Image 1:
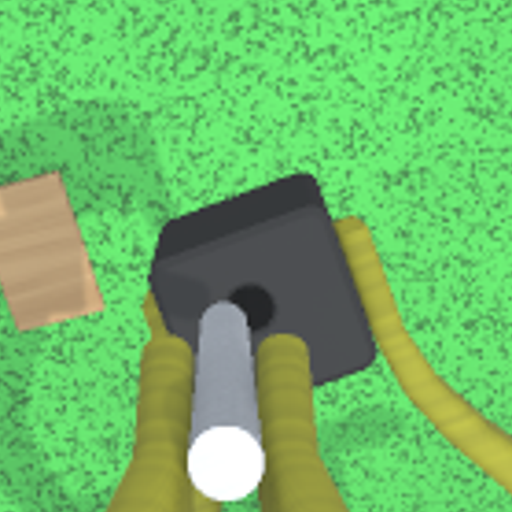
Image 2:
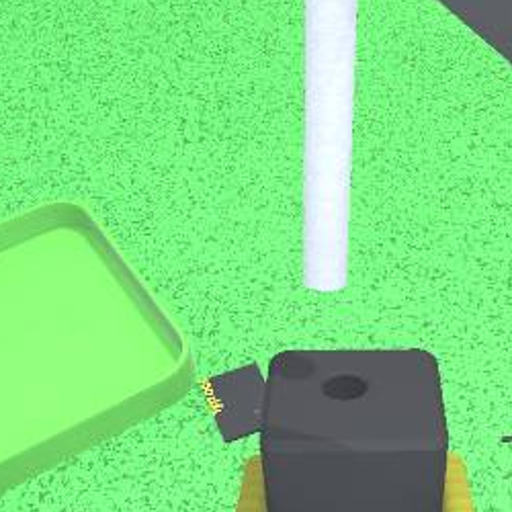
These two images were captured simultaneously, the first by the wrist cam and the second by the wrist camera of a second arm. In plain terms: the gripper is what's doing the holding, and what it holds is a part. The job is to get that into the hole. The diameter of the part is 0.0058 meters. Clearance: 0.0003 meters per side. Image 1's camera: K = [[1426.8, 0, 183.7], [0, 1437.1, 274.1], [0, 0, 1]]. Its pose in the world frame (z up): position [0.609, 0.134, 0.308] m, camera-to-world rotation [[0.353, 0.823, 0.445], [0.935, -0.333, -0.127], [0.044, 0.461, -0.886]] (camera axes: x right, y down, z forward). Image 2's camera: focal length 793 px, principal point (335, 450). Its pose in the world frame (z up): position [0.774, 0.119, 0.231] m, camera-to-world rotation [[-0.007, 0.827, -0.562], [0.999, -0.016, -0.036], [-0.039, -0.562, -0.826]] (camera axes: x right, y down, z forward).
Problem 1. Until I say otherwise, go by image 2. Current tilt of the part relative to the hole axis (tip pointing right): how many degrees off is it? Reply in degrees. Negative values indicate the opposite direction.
-3.1

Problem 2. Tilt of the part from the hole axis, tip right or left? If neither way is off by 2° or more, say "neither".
left

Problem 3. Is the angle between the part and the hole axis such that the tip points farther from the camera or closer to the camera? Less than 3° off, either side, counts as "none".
closer

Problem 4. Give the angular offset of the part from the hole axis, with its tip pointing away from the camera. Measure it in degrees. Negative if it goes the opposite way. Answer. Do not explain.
-5.7

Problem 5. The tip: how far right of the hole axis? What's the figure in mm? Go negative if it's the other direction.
-2

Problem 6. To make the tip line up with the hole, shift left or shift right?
right

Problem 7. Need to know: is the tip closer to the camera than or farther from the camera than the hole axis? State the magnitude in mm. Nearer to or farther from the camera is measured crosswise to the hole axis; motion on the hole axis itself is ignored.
farther, 3 mm
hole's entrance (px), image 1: (250, 309)
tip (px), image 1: (224, 325)
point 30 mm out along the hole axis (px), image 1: (252, 376)
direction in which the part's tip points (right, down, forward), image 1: [0.03, -0.12, 0.99]
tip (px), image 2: (325, 282)
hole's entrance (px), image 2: (344, 384)
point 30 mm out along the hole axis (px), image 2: (340, 182)
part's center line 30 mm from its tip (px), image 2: (330, 34)
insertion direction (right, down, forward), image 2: [0.02, 0.76, 0.65]
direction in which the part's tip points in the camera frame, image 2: [-0.03, 0.82, 0.57]
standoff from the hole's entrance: 15 mm
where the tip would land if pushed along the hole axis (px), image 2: (328, 373)
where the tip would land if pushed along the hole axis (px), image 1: (225, 296)

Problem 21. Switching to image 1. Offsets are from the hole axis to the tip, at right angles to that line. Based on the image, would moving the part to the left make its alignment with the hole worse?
Yes

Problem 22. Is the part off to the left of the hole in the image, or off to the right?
It's off to the left.

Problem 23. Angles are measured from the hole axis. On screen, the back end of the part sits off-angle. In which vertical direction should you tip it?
Down

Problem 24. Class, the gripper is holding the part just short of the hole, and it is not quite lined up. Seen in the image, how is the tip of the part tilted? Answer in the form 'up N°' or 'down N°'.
down 6.5°

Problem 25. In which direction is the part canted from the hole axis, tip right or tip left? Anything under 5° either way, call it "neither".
neither

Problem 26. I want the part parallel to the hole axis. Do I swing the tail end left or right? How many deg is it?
left, 0.7°
